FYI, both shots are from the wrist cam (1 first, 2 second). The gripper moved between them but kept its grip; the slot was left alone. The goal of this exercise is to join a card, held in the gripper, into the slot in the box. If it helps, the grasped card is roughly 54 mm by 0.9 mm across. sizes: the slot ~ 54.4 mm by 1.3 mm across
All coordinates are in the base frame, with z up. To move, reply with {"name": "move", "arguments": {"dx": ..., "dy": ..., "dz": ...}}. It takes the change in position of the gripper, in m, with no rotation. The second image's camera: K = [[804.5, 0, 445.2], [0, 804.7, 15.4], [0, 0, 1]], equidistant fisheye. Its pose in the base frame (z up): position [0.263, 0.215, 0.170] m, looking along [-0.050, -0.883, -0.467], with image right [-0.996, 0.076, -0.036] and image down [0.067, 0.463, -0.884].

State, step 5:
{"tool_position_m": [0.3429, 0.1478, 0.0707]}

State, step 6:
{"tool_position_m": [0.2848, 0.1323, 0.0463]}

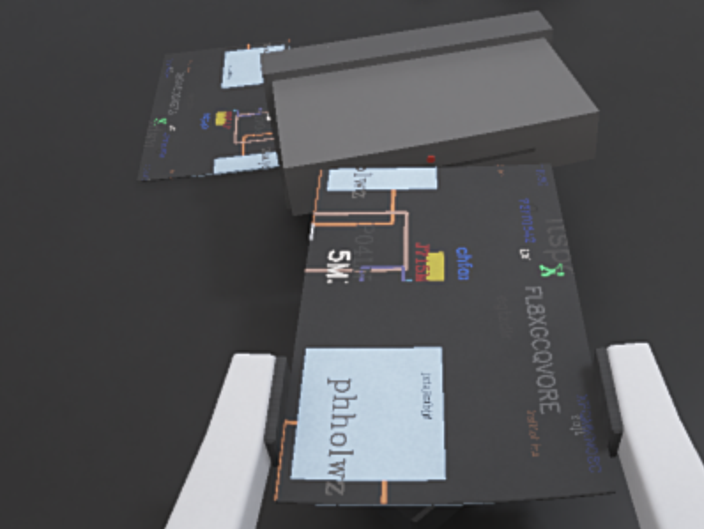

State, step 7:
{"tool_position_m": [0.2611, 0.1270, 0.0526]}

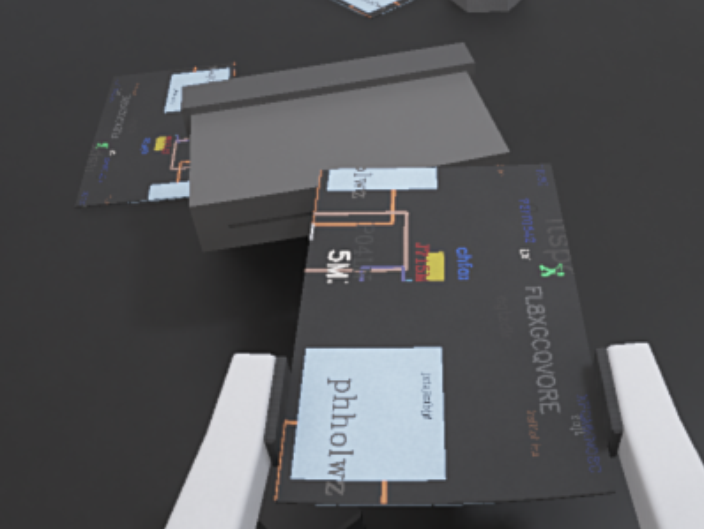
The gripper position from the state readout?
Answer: [0.2611, 0.1270, 0.0526]
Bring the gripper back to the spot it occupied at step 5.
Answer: {"name": "move", "arguments": {"dx": 0.0818, "dy": 0.0208, "dz": 0.0181}}
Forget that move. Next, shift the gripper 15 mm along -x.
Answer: {"name": "move", "arguments": {"dx": -0.0150, "dy": 0.0000, "dz": 0.0000}}
